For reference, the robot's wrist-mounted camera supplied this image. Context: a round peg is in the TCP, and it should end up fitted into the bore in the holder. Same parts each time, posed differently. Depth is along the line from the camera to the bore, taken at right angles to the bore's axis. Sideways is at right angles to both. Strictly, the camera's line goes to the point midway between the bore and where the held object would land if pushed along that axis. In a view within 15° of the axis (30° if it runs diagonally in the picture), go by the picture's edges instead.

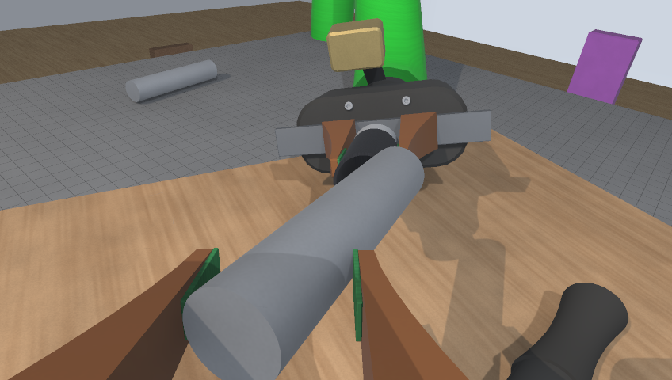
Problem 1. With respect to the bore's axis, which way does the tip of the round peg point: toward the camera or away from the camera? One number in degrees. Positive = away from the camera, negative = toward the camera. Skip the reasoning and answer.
-4
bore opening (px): [363, 182]

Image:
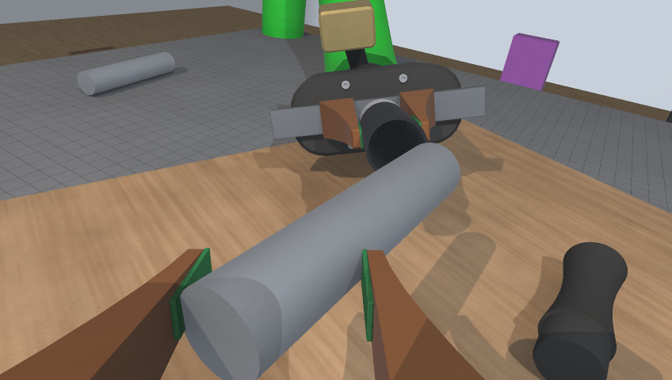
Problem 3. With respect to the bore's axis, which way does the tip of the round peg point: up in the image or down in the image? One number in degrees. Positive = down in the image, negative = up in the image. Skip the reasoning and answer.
-5
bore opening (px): [396, 148]

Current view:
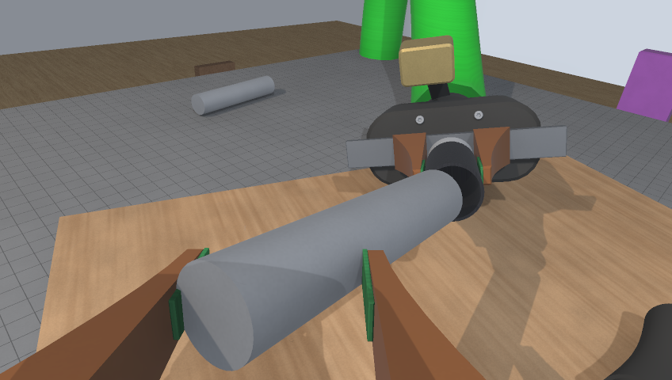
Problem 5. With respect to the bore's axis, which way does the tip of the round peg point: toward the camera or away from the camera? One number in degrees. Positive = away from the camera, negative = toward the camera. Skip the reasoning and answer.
4
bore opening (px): [452, 192]

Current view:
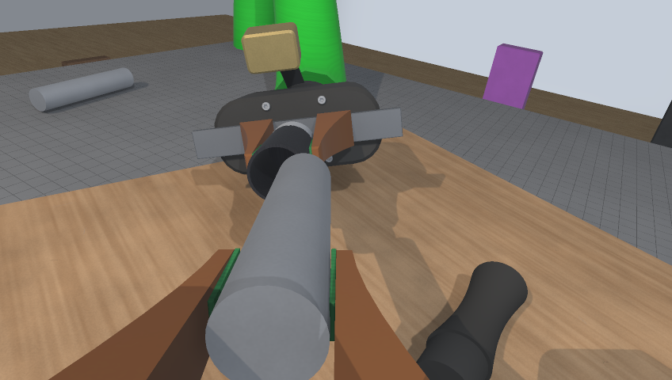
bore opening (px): [277, 173]

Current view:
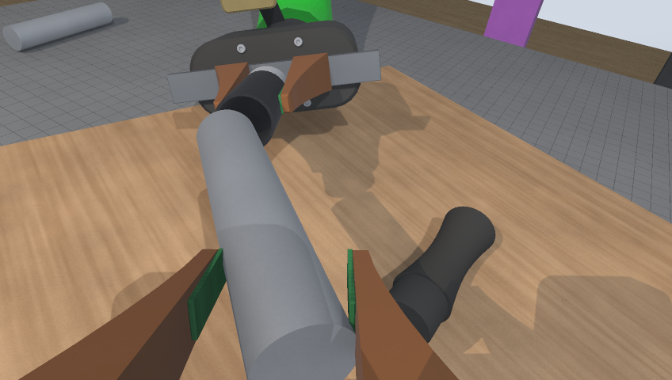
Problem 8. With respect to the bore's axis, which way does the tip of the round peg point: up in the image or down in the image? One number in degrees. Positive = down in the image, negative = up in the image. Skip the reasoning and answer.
-7
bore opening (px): [244, 123]

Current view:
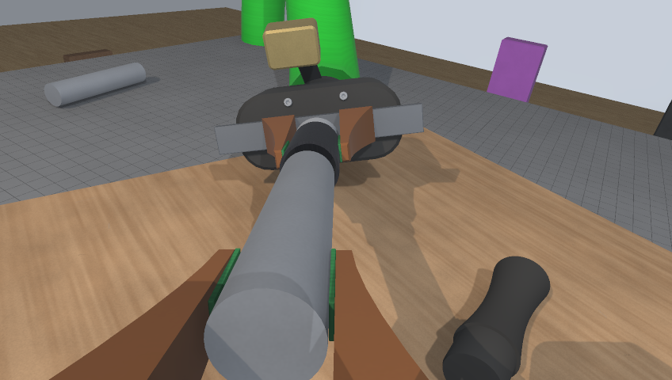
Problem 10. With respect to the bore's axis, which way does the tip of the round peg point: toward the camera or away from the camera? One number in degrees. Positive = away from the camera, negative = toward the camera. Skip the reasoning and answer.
0
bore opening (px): [309, 170]

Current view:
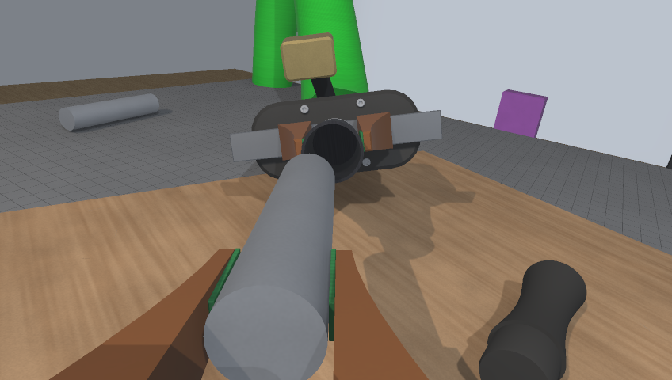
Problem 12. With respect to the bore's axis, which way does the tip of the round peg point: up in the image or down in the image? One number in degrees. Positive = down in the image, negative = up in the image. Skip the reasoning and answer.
-7
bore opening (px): [332, 152]

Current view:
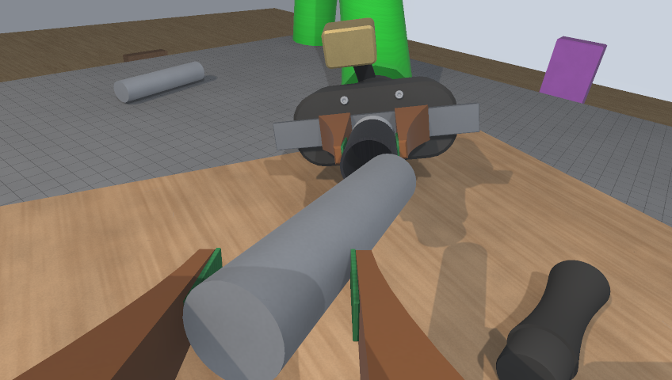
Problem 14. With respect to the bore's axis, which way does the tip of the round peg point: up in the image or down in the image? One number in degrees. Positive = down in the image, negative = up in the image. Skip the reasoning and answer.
0
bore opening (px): [369, 166]
